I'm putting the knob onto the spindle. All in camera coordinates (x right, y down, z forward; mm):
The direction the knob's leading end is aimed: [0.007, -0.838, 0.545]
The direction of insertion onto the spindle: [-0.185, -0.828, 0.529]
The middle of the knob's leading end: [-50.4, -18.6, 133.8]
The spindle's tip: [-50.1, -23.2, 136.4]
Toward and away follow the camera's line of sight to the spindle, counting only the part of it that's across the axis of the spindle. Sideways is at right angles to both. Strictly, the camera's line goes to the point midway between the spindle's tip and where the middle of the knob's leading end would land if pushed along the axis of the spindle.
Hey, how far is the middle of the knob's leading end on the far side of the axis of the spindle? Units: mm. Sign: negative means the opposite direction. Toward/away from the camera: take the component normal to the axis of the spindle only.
0.7
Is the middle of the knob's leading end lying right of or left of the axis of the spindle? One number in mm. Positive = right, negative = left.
-1.2
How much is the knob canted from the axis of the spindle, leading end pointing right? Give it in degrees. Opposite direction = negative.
10.7
